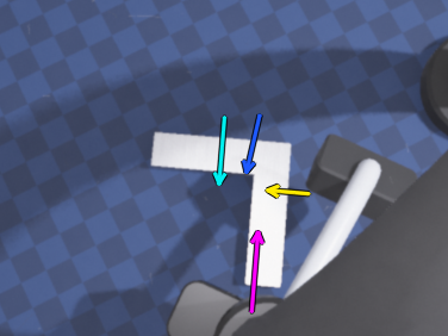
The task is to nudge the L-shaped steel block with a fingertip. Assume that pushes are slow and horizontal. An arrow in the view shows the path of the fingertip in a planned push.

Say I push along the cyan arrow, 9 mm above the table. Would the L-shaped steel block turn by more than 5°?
Yes.
